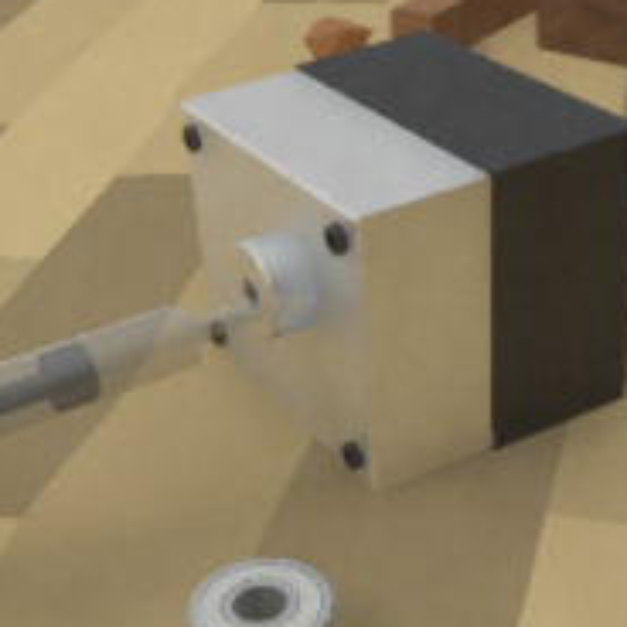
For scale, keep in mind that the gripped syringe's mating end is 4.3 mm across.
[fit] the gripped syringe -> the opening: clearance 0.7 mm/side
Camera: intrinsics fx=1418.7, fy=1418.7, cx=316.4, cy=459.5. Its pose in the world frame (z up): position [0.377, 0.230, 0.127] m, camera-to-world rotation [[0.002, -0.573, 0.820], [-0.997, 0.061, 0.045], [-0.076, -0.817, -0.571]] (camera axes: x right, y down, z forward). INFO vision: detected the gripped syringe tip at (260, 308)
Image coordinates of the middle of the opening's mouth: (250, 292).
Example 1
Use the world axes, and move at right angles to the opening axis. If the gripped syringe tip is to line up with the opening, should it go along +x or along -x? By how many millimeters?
+x, 4.8 mm
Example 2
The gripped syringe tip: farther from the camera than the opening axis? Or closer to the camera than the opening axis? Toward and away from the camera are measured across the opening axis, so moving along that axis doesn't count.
closer
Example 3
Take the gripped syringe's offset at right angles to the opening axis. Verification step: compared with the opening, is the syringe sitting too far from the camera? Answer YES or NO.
NO
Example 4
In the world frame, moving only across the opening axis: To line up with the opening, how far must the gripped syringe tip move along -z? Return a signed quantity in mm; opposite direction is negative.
-0.3
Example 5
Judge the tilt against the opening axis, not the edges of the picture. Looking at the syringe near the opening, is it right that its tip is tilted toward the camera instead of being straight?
No
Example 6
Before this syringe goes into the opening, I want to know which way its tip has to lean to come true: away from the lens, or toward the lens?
Toward the lens
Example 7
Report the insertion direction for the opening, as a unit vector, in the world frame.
[0.50, -0.87, 0.00]
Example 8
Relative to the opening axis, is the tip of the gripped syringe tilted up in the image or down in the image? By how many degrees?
up, 1°
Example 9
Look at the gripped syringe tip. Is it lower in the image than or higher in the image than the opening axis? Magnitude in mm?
lower, 3.1 mm
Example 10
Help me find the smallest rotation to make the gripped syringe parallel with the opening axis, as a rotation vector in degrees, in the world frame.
[-2, -1, -6]
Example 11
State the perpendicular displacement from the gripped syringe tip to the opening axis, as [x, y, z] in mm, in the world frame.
[4.8, 2.7, 0.3]
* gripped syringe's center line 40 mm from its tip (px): (52, 383)
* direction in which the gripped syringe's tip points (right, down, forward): [0.81, -0.35, 0.47]
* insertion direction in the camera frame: [0.87, -0.34, 0.37]
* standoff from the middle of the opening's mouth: 1.1 mm
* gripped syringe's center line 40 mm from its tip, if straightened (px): (43, 381)
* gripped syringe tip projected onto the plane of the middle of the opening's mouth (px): (265, 306)
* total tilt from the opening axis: 6°
